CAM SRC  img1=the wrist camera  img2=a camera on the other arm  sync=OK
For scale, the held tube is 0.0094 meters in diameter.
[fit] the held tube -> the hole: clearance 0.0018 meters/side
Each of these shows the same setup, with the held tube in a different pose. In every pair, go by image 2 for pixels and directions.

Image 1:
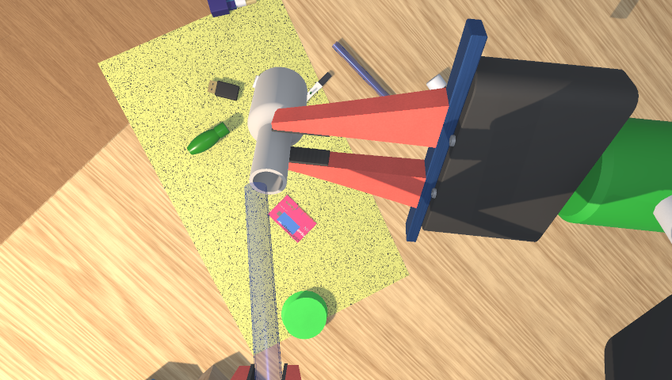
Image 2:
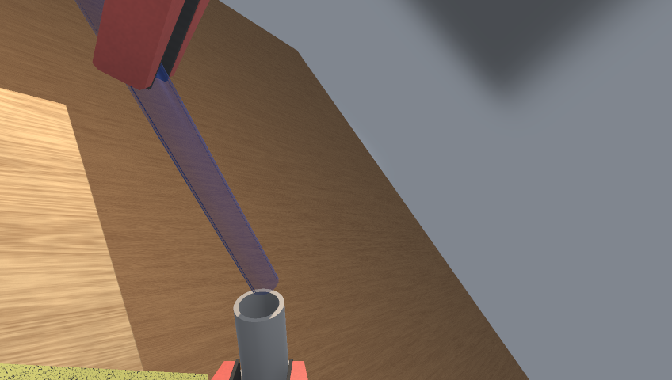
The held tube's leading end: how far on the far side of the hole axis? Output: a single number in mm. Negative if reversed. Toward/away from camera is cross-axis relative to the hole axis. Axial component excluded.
4

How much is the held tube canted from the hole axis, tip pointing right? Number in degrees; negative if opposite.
19

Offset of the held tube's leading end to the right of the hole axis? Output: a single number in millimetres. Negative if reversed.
3

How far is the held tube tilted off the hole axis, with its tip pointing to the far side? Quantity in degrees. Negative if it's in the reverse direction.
5
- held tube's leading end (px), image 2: (265, 284)
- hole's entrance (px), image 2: (259, 304)

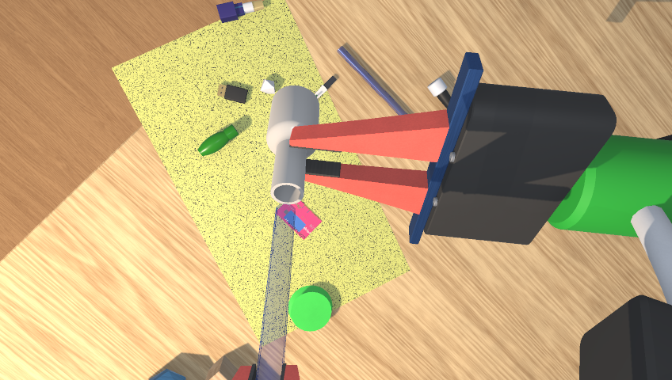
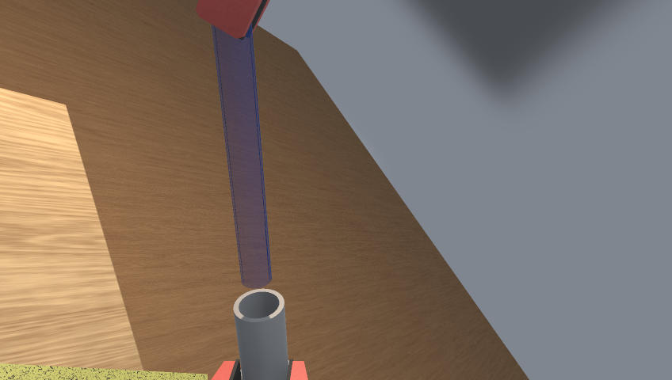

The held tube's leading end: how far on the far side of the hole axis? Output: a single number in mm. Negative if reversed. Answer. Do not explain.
0

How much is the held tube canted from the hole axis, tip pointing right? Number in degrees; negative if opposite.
0

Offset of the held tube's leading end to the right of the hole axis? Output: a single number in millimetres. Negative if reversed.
0

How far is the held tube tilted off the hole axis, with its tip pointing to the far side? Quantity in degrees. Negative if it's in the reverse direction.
0
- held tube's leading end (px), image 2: (256, 279)
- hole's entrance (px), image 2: (259, 304)

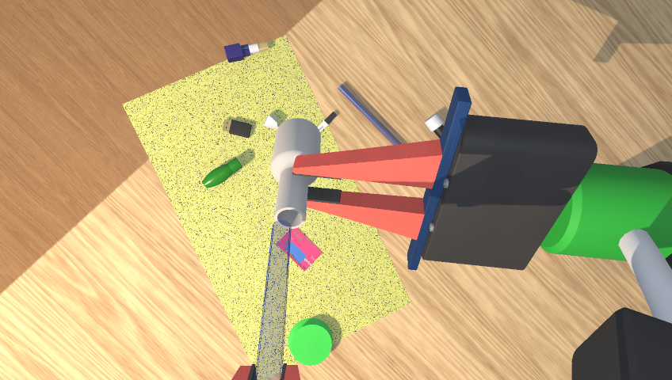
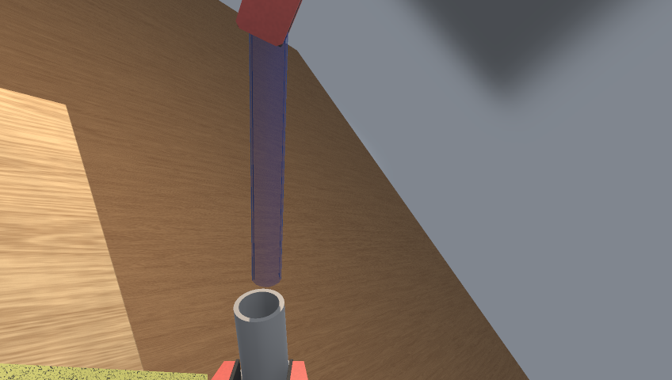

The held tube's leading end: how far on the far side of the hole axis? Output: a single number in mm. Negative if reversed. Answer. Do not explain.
3

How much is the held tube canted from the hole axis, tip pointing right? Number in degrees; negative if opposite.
-4

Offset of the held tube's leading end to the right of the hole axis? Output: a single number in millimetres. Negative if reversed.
3

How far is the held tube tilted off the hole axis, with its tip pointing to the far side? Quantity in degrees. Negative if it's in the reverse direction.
3
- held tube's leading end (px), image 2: (266, 277)
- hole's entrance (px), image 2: (259, 304)

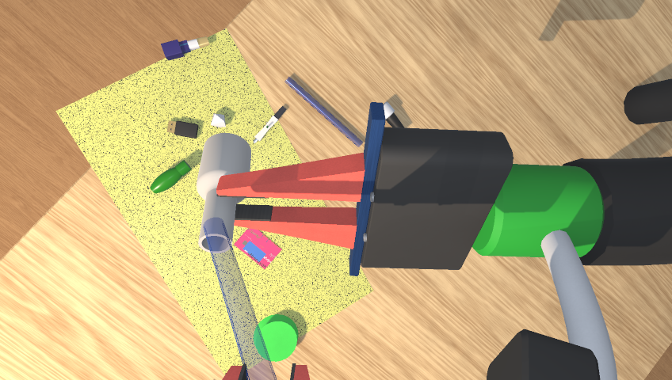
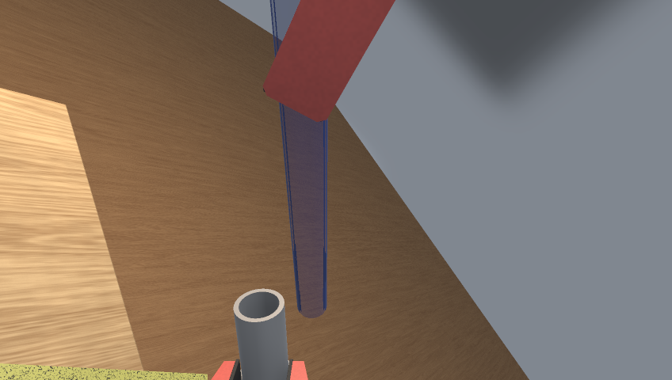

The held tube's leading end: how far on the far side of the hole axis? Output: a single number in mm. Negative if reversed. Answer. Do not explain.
-5

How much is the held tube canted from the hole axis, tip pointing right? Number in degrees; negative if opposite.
2

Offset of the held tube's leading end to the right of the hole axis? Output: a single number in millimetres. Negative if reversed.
17

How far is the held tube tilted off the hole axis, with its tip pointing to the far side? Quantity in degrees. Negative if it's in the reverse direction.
19
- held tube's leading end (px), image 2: (312, 304)
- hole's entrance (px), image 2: (259, 304)

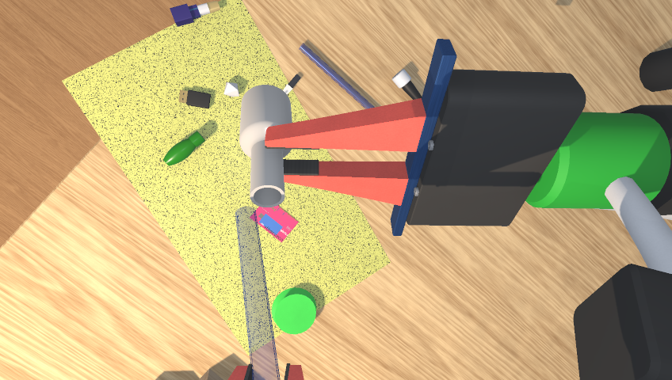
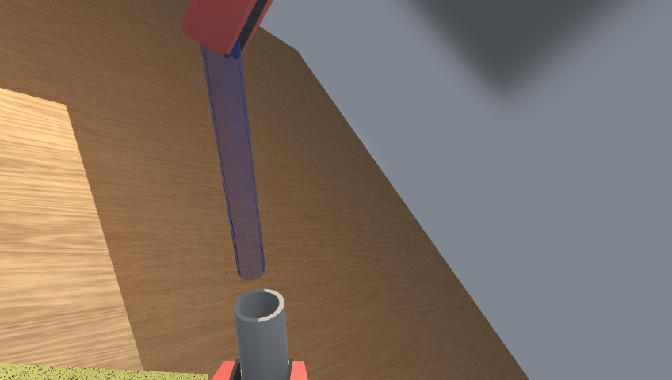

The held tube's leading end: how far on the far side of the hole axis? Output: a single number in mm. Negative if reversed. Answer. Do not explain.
11

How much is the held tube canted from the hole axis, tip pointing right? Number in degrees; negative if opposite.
2

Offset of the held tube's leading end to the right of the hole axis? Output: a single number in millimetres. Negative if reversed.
-1

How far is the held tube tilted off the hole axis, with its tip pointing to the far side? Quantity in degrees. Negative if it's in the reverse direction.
7
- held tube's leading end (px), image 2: (251, 270)
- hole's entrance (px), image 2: (259, 304)

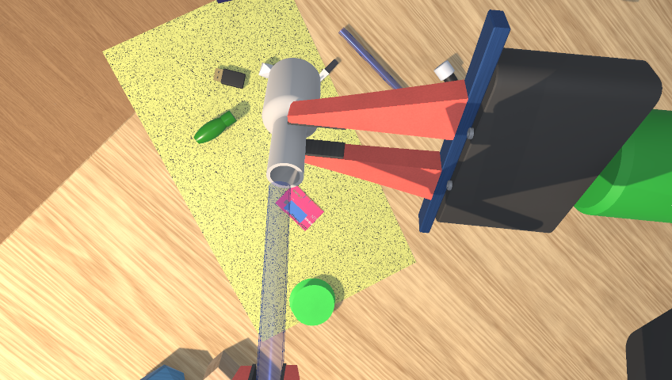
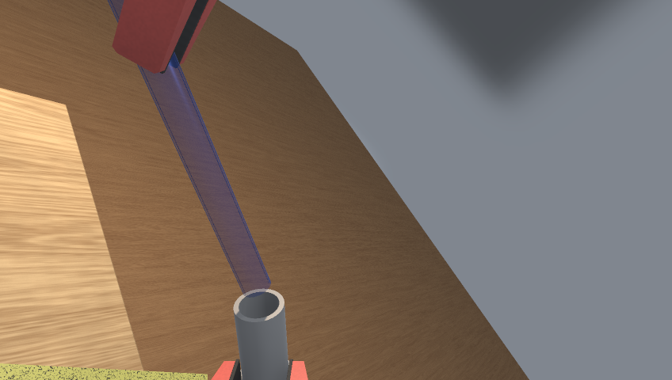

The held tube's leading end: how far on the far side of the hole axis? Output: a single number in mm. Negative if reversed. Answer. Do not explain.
2

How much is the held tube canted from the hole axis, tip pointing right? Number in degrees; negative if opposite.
15

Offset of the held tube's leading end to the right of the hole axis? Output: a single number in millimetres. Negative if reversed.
0
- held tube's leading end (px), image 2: (256, 287)
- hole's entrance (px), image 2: (259, 304)
